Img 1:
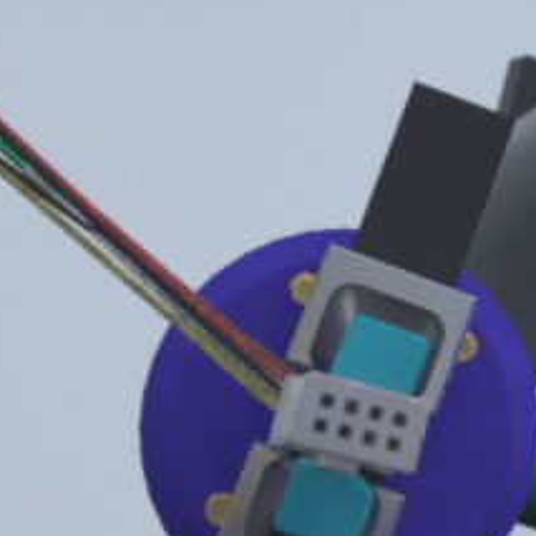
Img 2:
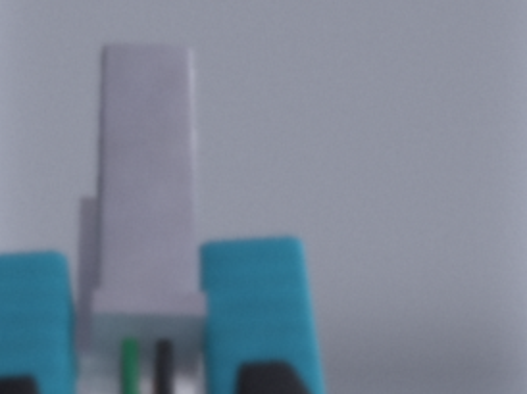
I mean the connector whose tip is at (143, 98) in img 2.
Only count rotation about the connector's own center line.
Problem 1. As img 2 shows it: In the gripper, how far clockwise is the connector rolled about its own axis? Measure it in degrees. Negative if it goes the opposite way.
+6
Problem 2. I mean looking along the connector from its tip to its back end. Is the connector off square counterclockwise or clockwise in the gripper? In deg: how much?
6° counterclockwise
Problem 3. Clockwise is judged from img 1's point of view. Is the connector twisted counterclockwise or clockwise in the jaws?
counterclockwise
